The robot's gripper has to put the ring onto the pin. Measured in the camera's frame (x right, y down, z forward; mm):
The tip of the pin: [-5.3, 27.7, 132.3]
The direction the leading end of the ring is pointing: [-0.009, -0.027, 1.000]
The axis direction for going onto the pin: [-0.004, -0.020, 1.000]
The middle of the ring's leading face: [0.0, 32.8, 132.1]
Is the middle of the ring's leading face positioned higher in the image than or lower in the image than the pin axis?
Lower
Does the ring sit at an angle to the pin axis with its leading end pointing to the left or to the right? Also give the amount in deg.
0°
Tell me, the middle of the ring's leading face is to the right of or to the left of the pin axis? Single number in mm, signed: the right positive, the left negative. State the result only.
+5.3
